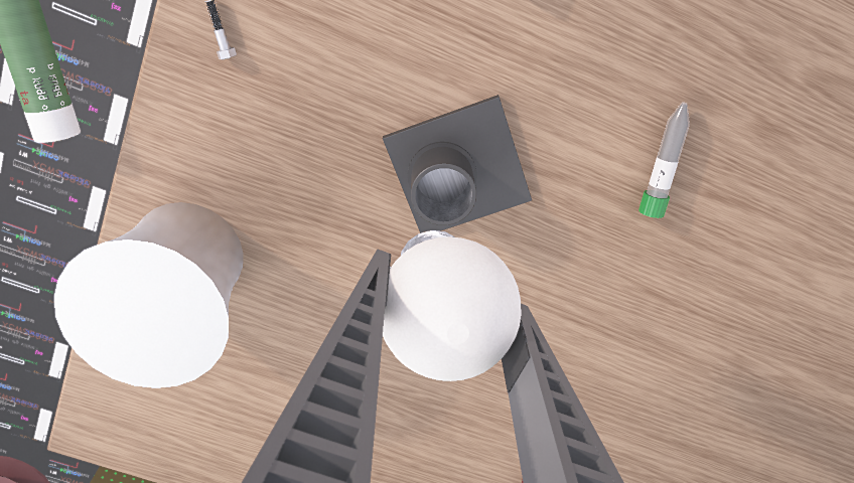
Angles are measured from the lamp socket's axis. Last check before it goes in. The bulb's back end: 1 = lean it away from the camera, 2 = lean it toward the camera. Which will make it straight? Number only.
1

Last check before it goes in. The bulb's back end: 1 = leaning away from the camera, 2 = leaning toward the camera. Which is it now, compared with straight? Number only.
2

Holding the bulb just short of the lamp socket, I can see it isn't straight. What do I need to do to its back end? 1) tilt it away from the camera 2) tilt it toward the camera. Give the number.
1

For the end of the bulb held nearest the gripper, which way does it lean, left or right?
right

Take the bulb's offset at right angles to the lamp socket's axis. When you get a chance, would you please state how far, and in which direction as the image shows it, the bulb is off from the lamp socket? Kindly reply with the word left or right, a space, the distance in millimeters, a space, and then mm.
left 6 mm
